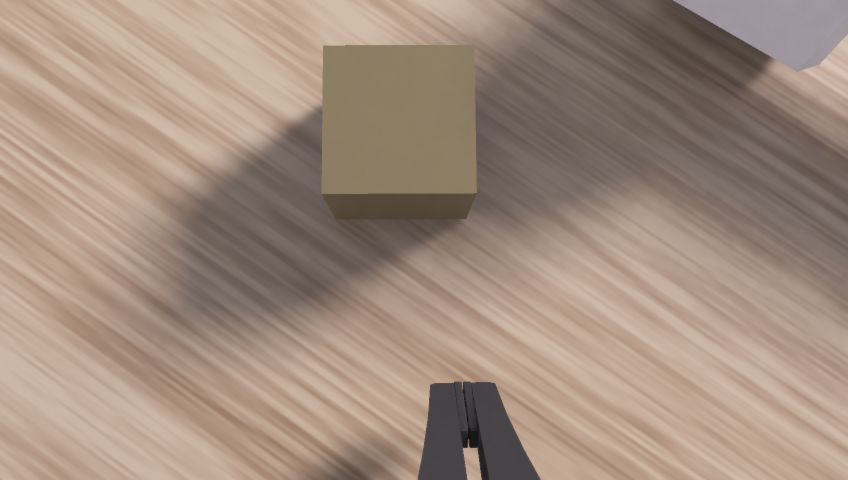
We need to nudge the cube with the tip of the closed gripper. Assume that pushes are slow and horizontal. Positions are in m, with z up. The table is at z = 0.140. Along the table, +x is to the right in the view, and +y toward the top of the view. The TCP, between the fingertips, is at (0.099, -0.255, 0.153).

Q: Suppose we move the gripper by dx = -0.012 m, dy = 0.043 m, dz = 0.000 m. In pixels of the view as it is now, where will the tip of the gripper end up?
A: (403, 176)

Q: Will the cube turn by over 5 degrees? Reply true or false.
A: false
